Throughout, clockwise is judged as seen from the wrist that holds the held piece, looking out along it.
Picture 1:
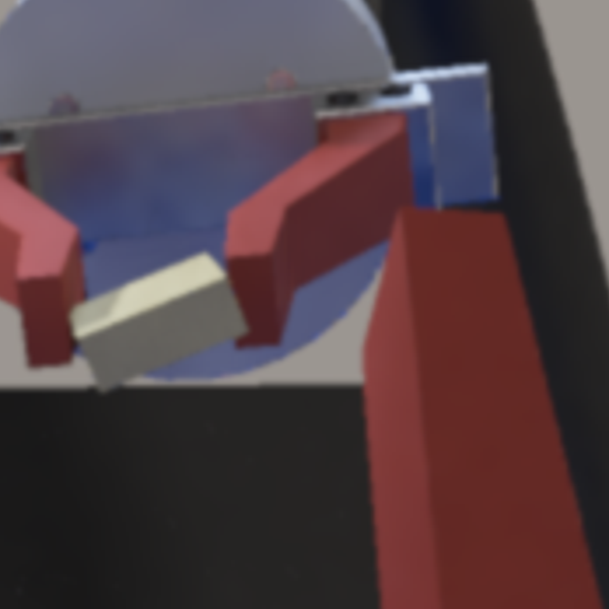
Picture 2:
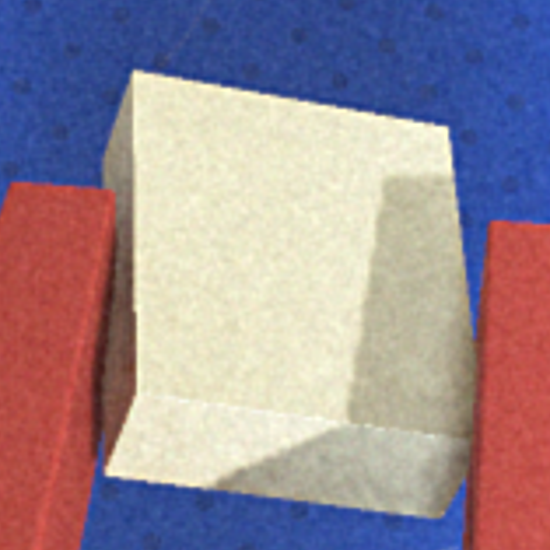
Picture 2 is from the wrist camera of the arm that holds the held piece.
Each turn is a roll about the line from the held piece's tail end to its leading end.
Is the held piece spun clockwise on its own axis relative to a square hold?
Yes

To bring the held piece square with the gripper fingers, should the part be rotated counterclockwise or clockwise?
Counterclockwise
